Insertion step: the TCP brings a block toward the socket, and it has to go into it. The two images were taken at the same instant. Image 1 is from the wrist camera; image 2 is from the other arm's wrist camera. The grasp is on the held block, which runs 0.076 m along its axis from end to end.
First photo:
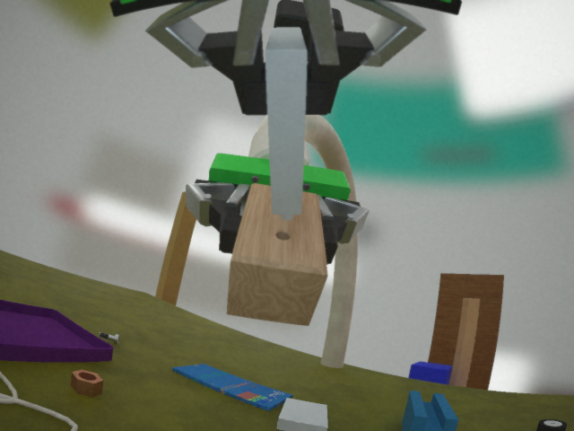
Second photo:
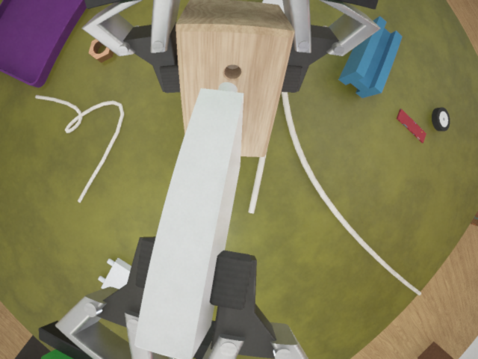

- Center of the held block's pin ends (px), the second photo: (229, 115)
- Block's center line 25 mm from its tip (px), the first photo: (286, 151)
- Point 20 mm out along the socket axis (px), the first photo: (291, 182)
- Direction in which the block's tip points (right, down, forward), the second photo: [0.16, -0.91, 0.39]
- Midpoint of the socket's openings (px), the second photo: (230, 103)

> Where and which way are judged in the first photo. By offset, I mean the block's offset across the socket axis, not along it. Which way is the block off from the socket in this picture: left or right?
left

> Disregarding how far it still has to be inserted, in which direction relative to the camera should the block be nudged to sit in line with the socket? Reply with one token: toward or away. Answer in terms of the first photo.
toward

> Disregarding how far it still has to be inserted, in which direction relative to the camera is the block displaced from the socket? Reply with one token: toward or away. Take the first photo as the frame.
away
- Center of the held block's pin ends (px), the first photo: (286, 195)
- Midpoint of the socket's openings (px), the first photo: (284, 217)

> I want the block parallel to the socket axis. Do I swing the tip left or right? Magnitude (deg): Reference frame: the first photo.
9° left

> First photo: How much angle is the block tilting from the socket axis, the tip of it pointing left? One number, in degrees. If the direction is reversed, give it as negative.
-9
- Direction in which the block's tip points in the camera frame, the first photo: [0.00, 0.71, 0.71]
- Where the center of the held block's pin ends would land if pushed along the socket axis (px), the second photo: (229, 98)
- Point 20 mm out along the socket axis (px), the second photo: (230, 138)
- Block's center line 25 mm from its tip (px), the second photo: (214, 176)

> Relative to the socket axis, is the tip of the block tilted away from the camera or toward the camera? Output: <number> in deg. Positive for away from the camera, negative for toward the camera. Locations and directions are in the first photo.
13

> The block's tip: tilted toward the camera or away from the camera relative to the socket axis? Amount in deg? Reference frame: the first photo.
13° away
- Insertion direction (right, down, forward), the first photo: [-0.18, 0.82, 0.54]
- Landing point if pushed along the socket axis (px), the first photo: (282, 214)
